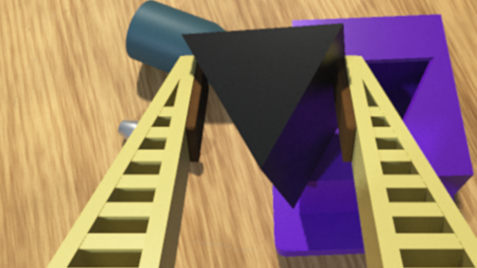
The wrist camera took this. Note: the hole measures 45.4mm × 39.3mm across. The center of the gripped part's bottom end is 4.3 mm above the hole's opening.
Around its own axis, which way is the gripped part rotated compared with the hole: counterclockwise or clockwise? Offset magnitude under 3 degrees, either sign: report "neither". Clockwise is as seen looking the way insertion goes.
neither
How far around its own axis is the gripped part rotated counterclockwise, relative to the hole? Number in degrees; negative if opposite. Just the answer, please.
-2.4
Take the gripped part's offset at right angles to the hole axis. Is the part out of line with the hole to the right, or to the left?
left
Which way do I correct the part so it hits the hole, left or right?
right
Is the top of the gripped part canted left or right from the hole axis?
left
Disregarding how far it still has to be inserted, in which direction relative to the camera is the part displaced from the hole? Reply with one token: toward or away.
toward
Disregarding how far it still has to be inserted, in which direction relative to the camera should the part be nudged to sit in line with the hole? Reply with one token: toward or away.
away
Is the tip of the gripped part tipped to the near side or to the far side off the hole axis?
far side
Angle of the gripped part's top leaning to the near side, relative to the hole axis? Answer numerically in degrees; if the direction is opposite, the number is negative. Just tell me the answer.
8.6
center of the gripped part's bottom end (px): x=292, y=142
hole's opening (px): x=376, y=91
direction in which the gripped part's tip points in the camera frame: [0.15, 0.32, 0.93]
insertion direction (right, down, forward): [0.02, 0.44, 0.90]
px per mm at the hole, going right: 2.7
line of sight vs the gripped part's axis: 15.5 degrees
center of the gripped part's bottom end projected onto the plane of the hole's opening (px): x=292, y=147
